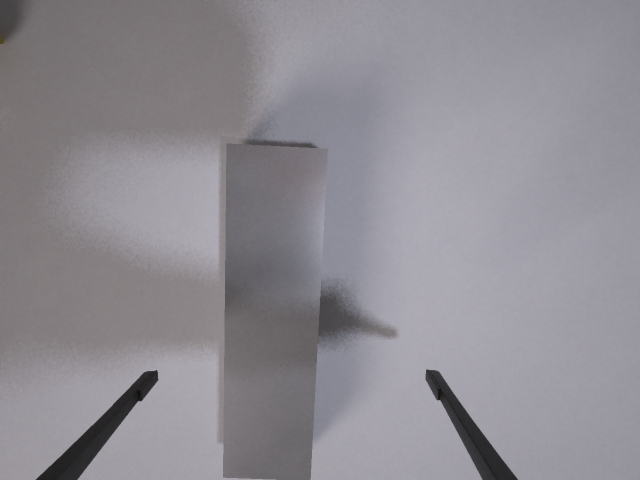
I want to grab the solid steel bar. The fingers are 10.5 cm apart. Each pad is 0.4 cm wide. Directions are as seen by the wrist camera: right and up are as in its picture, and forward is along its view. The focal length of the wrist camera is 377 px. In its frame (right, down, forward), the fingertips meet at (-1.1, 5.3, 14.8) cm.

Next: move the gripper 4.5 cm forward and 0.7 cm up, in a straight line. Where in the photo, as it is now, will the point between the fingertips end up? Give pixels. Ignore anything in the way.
(298, 329)

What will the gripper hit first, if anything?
The table

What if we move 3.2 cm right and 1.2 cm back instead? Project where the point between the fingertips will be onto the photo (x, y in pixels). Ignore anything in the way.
(378, 386)

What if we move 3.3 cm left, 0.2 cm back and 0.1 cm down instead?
(207, 378)

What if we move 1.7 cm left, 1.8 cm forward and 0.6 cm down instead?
(256, 374)

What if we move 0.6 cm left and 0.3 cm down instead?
(276, 383)
